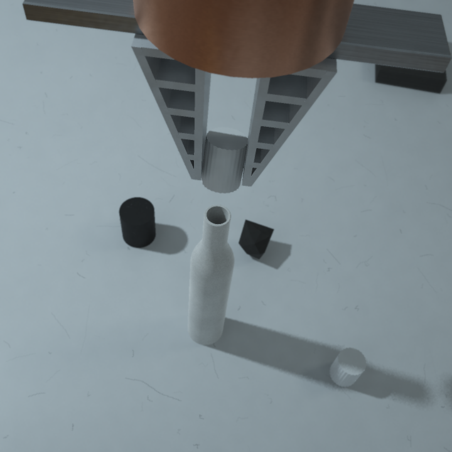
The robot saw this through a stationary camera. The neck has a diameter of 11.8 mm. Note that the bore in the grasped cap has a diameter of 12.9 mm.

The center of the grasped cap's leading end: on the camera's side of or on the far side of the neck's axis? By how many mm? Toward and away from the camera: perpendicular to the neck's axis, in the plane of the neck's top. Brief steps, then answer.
Leading end at [220, 181], neck at [217, 215]
Gap along the axis ≈ 18.2 mm
Pushed straight on, it lands at [217, 207]
Its miss has a component of 7.5 px away from the camera
Scale that way ≈ 1.83 px/mm
Offset = 7.5 / 1.83 = 4.1 mm
So: 4.1 mm to the far side

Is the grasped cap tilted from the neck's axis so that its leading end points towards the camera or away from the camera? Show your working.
If it were straight, the grasped cap would be seen about 40° from end-on
It's seen about 54° from end-on
Its top leans 54 - 40 = 14° away from the camera, so its leading end points towards the camera
So: towards

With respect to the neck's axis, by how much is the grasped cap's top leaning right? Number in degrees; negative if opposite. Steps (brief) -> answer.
Leading end at [220, 181]
20 mm back along its center line: [227, 139]
If it were straight, that would be at [224, 147]
The difference has a component of 2.1 px right
At about 2.6 px/mm, that's 2.1 / 2.6 = 0.8 mm
Its top leans asin(0.8 / 20) = 2° that way, so its leading end points left
So: 2

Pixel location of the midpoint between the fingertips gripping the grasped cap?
[222, 171]

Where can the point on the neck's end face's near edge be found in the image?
[216, 226]

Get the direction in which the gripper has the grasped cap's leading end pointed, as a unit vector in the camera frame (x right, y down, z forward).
[-0.13, 0.75, 0.65]

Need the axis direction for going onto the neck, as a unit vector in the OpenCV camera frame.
[-0.08, 0.57, 0.82]
